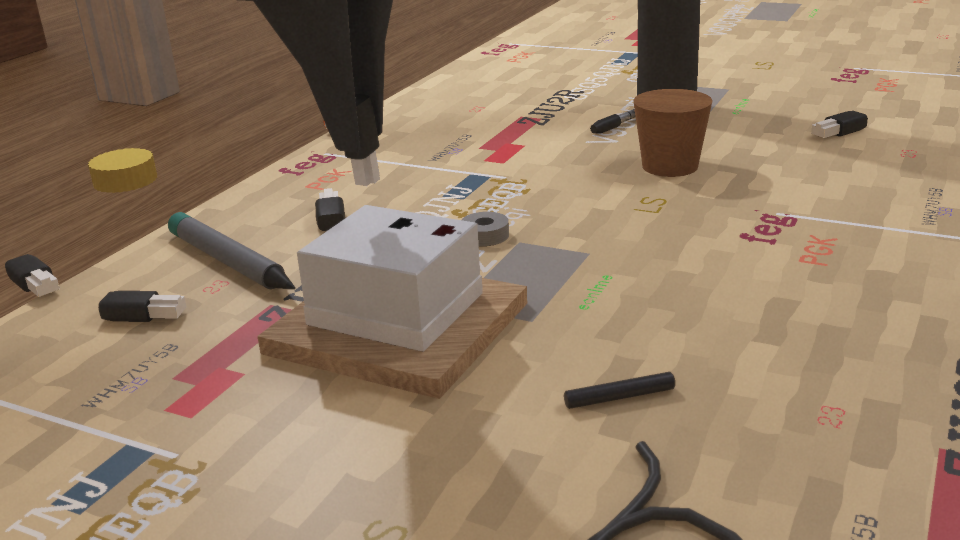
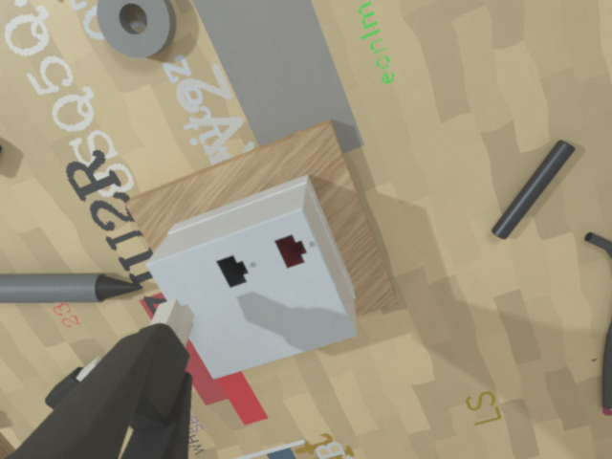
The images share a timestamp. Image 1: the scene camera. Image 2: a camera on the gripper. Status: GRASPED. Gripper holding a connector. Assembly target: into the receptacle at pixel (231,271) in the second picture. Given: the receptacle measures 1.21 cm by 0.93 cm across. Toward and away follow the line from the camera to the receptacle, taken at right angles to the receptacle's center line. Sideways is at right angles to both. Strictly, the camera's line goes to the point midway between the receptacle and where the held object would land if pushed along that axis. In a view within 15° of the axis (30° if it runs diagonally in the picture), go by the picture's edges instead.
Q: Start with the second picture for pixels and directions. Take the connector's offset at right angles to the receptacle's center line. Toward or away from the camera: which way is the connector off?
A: Away from the camera
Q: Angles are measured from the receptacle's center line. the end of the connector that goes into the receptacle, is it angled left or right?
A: left
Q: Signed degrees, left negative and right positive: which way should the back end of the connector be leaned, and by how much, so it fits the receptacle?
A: -3.8°
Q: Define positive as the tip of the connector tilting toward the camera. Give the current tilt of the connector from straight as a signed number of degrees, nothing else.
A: 3.9
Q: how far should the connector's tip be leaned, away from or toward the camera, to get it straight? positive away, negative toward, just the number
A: +3.9°
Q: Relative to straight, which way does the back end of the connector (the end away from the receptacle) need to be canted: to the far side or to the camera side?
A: Camera side
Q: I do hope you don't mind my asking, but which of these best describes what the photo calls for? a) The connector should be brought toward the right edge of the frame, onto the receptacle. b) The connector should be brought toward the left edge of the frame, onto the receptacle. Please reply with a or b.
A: a
